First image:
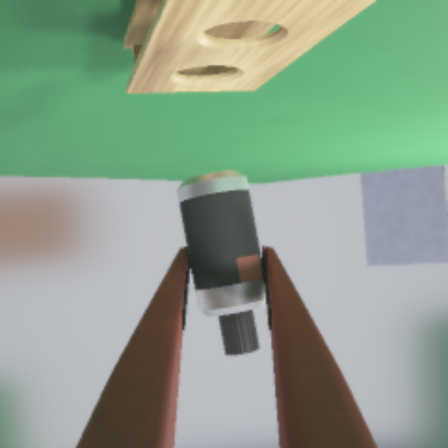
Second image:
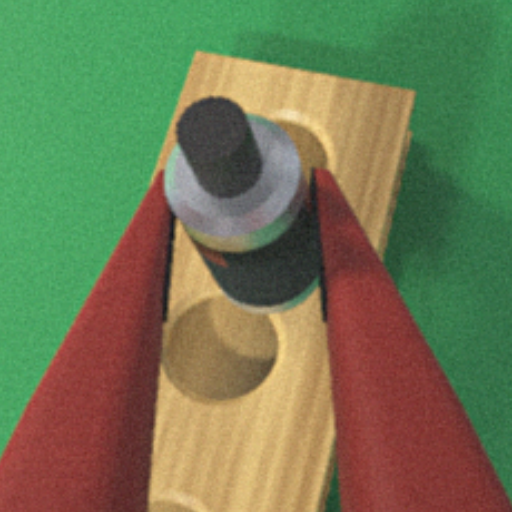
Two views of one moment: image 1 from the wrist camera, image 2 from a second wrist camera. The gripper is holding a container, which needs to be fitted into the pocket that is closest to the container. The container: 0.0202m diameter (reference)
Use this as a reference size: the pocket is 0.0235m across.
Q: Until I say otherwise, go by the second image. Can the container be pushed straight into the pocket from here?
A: No. Tilt the container's back end 6° right, pivoting on its leading end. Shift the container 12.3 mm left and 2.5 mm away from the camera. Then slide it straight in.
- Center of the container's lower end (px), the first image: (210, 176)
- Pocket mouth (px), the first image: (242, 36)
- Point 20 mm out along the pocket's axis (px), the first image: (248, 101)
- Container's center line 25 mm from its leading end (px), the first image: (226, 263)
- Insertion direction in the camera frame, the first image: [-0.08, -1.00, -0.04]
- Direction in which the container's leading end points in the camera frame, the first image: [-0.18, -0.98, 0.00]
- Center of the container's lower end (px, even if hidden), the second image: (271, 262)
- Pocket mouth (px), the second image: (222, 343)
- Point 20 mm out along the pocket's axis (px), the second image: (212, 308)
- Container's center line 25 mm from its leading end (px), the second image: (245, 204)
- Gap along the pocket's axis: 41.0 mm
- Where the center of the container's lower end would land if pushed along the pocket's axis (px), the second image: (282, 342)
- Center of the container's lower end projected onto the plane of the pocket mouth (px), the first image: (200, 39)

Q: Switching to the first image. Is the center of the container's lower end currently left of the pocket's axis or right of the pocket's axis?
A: Left

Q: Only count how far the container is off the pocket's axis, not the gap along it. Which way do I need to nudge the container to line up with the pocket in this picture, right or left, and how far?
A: Right, 12.5 mm
